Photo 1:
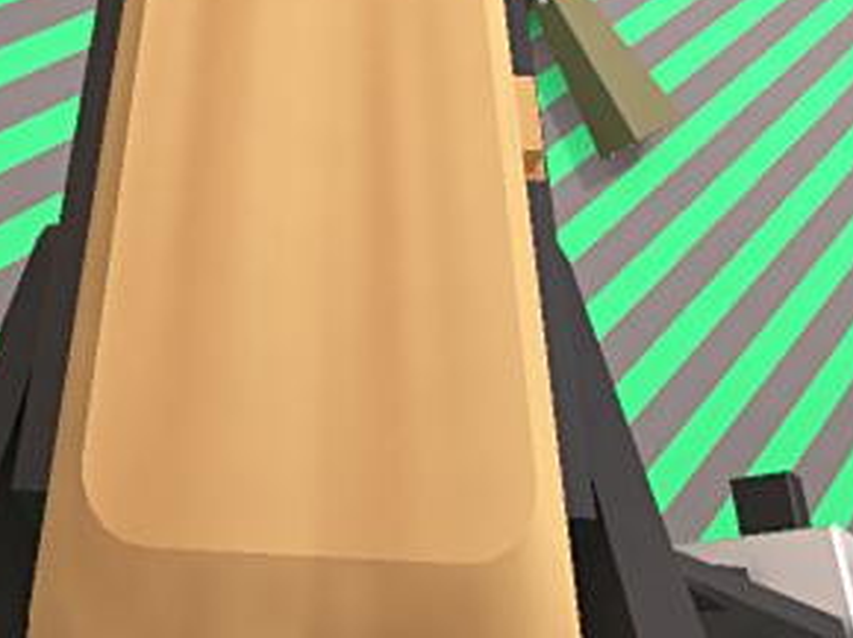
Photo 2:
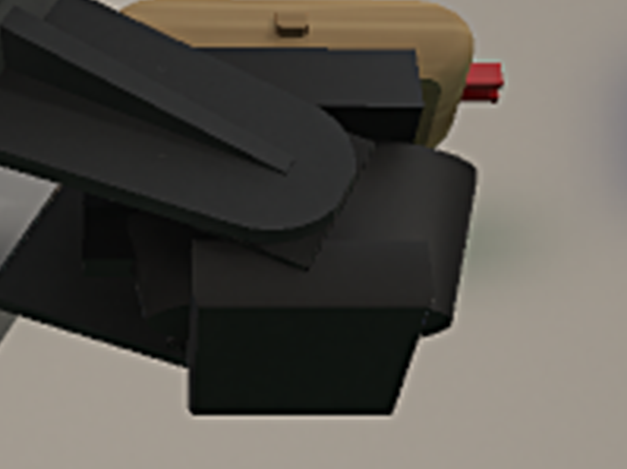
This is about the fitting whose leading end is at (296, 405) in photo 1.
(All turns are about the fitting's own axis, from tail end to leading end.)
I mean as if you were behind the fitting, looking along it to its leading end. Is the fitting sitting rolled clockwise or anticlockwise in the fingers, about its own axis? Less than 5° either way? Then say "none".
none
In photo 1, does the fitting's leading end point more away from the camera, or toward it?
Away
